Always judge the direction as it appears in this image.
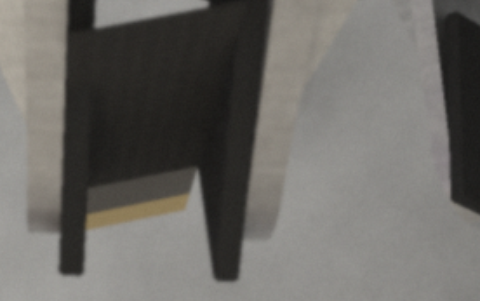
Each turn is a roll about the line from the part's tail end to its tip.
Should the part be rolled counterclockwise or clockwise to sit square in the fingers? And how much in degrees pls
14° clockwise
